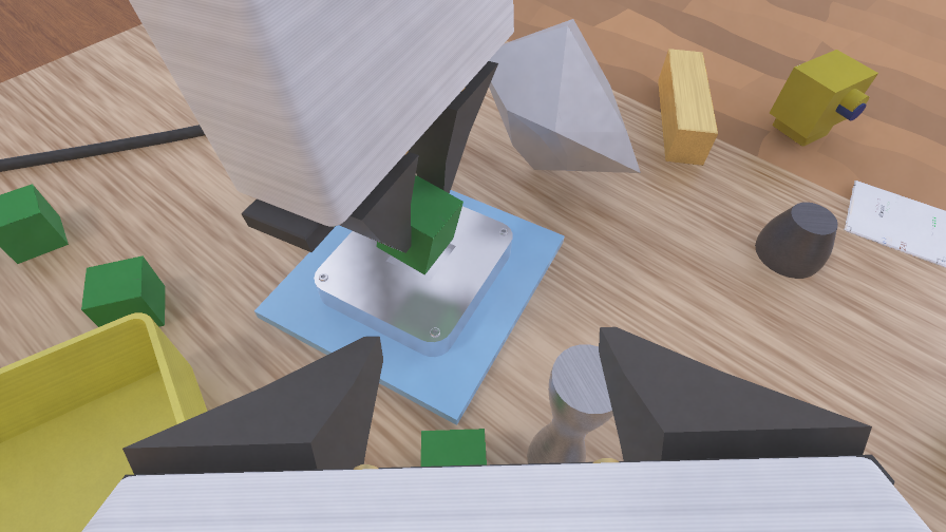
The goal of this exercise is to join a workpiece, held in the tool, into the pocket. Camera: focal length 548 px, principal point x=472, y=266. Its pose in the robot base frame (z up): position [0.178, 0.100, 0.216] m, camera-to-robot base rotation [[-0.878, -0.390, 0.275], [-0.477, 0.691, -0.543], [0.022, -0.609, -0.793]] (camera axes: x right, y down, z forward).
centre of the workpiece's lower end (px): x=415, y=243
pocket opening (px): x=421, y=253
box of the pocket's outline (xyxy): [386, 227, 456, 281]
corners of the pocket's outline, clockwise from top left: x=413, y=227, x=456, y=246, x=430, y=281, x=386, y=260
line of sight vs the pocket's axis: 39 deg
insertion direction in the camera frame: [-0.02, 0.61, 0.79]
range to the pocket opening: 25.5 cm
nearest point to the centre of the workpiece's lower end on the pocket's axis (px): x=418, y=215
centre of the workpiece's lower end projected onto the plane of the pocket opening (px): x=419, y=279
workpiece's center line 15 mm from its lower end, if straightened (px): x=413, y=218
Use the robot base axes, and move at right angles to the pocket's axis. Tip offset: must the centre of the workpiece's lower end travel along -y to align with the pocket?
yes
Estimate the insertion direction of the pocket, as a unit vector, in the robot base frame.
[0.00, 0.00, -1.00]
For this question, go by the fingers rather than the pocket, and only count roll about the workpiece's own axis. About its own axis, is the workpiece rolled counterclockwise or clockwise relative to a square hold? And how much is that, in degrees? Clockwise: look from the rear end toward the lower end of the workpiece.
clockwise, 1 deg
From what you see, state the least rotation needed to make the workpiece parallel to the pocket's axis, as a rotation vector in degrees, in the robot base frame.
[-3, 10, 0]
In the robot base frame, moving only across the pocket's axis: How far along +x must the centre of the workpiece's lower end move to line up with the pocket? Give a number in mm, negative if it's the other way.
7
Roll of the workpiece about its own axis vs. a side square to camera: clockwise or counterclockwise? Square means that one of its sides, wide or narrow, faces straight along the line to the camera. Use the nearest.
clockwise
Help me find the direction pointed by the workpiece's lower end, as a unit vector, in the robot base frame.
[0.17, 0.05, -0.98]
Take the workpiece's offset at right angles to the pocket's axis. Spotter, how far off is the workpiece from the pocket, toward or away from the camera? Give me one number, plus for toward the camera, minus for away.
+15 mm
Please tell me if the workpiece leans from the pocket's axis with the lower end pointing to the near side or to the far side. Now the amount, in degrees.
far side, 3 deg
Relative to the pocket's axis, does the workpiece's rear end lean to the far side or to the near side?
near side
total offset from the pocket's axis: 15 mm
